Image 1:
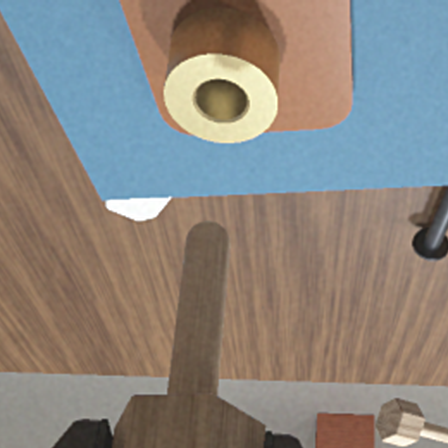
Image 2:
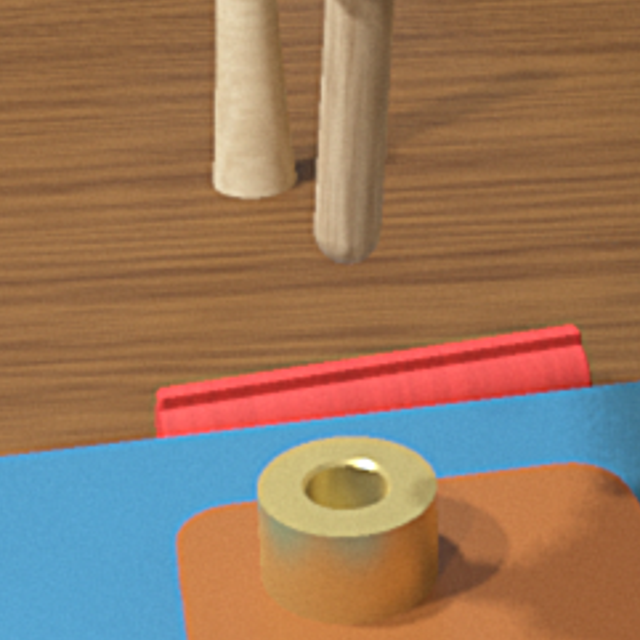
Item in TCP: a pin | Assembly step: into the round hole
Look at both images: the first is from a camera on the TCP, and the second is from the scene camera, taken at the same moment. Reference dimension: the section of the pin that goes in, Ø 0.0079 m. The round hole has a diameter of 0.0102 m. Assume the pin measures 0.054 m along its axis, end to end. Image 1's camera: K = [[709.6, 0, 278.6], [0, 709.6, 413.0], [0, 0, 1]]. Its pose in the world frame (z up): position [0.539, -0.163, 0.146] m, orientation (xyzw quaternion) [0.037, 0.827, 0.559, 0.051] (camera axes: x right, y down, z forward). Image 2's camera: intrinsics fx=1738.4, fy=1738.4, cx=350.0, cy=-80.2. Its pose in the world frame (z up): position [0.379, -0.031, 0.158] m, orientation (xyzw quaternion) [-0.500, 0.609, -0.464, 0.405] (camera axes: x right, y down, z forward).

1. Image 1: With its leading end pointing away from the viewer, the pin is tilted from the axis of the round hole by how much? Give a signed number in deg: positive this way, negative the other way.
5

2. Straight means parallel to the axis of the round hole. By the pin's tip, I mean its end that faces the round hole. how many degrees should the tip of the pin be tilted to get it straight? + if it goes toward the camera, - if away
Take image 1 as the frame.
+5°

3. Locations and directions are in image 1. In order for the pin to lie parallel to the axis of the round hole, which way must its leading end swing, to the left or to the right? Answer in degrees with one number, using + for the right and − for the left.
0

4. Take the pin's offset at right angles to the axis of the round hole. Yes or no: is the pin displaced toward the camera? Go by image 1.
Yes

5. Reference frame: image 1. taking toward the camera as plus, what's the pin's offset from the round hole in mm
+1 mm
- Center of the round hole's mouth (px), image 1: (221, 101)
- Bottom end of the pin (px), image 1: (209, 226)
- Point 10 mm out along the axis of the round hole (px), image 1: (217, 142)
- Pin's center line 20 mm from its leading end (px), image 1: (200, 321)
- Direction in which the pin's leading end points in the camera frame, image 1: [0.04, -0.90, 0.44]
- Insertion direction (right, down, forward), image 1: [0.04, -0.93, 0.37]
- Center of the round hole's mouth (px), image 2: (346, 484)
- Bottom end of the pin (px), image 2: (346, 260)
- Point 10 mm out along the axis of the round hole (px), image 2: (344, 410)
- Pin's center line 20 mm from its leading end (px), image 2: (354, 100)
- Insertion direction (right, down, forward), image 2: [0.03, 0.97, 0.24]
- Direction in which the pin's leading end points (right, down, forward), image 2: [-0.05, 0.97, 0.24]
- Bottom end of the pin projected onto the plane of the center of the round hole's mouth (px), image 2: (353, 484)
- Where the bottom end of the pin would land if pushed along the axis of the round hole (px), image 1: (222, 98)
